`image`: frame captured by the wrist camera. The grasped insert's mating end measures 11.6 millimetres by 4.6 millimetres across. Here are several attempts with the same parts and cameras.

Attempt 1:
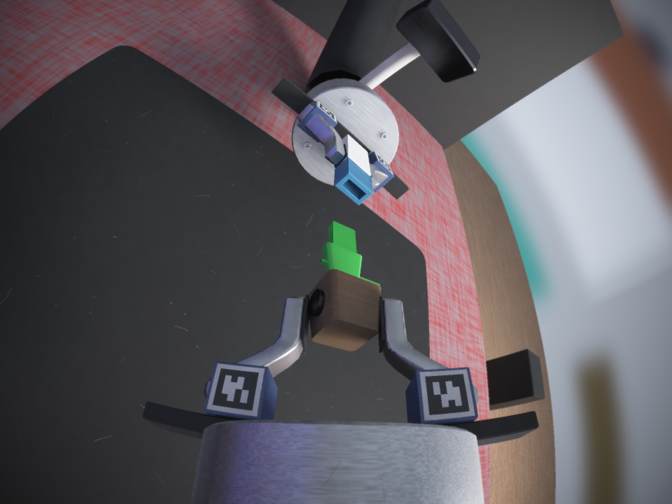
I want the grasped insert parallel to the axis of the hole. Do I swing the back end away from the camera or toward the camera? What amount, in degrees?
Toward, 1°
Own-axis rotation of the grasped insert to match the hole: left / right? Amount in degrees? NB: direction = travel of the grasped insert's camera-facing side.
Right, 14°
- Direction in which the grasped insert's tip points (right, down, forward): [0.00, -0.70, 0.71]

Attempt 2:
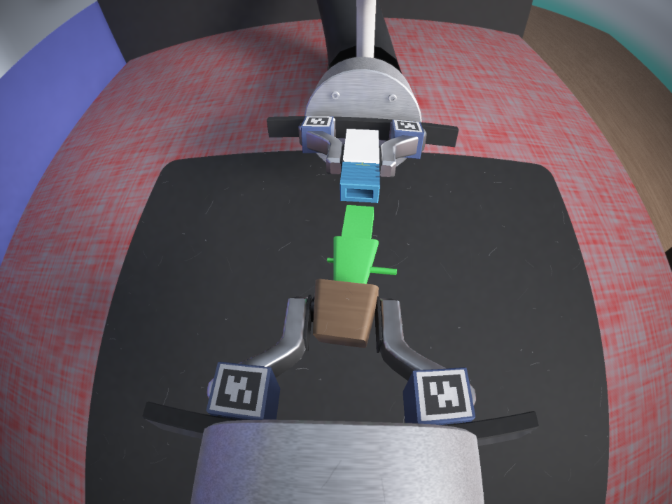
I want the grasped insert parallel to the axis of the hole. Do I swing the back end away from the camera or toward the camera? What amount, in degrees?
Toward, 11°
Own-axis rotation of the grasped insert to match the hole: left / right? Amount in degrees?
Right, 4°
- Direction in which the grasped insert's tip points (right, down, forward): [0.16, -0.89, 0.44]

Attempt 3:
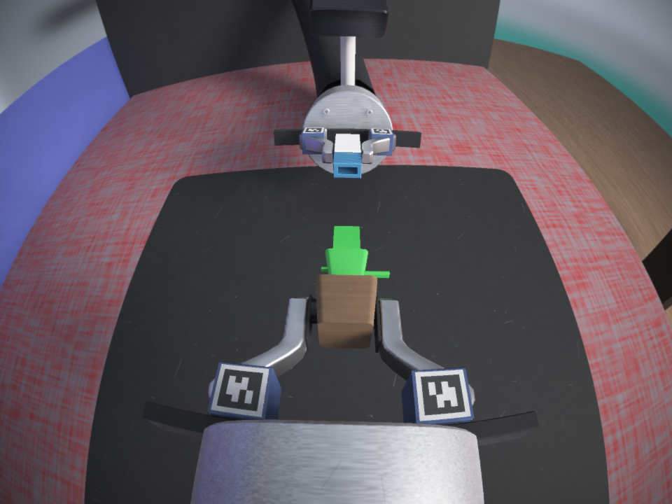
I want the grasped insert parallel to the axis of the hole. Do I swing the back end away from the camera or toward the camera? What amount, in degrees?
0°
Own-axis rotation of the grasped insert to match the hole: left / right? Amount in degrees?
0°
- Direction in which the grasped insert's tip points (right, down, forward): [0.03, -0.69, 0.72]

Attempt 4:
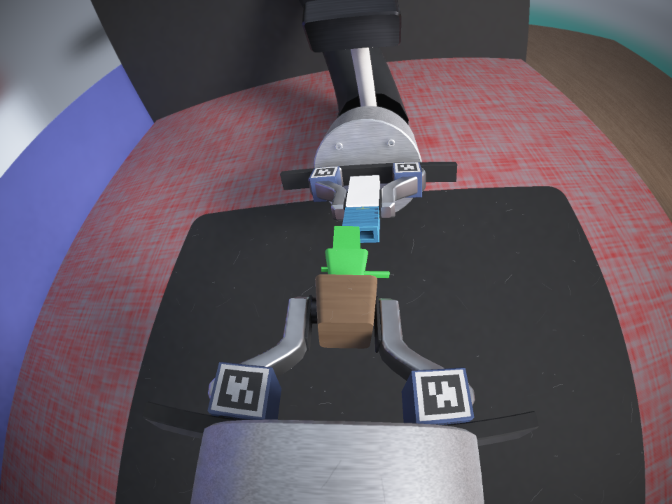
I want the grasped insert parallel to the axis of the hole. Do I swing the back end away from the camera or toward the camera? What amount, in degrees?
Away, 1°
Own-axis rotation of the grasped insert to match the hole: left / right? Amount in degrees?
Left, 8°
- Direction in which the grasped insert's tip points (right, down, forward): [0.03, -0.69, 0.72]

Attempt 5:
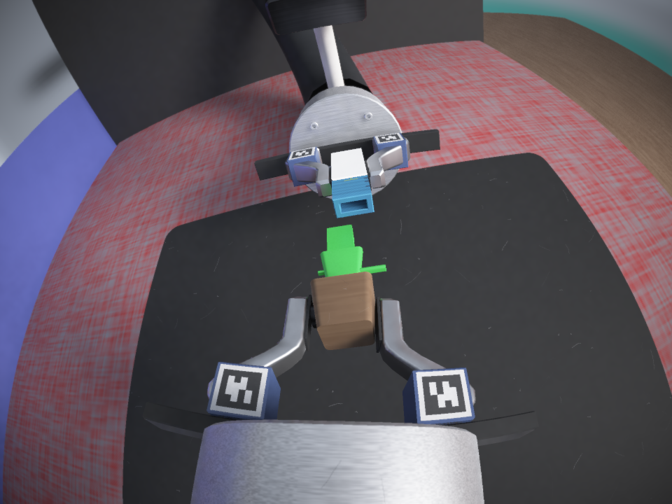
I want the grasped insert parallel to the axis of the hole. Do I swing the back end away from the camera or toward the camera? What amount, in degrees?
Toward, 1°
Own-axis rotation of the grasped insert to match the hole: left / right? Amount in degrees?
Left, 1°
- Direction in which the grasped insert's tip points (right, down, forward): [-0.03, -0.69, 0.73]

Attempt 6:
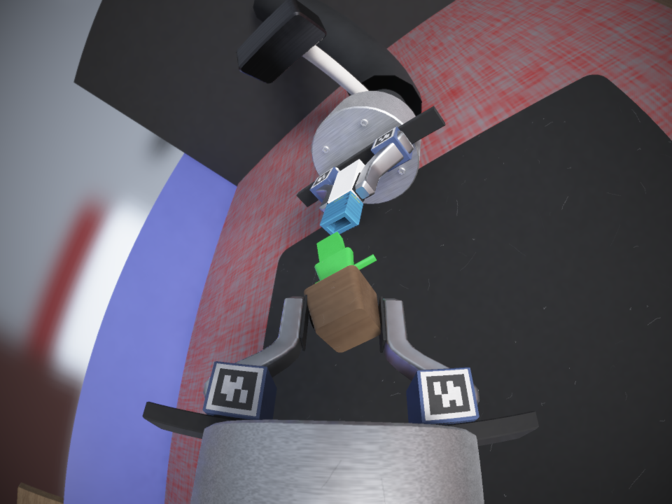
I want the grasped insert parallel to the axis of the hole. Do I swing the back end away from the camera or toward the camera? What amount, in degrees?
Away, 17°
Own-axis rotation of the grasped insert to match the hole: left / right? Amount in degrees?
Left, 11°
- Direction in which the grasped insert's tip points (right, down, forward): [-0.13, -0.57, 0.81]
